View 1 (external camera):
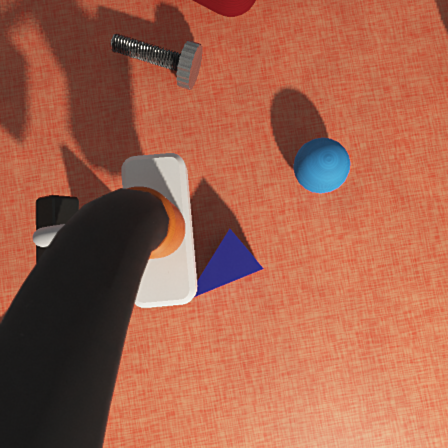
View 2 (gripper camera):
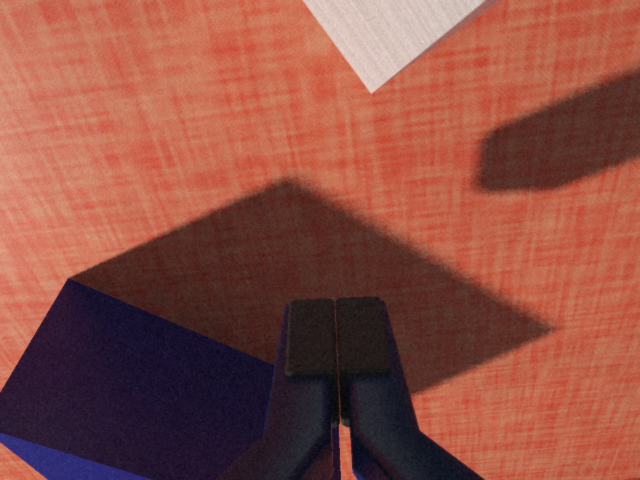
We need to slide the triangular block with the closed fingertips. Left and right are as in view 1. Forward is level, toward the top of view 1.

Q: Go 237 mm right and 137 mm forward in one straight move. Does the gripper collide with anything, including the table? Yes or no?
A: Yes
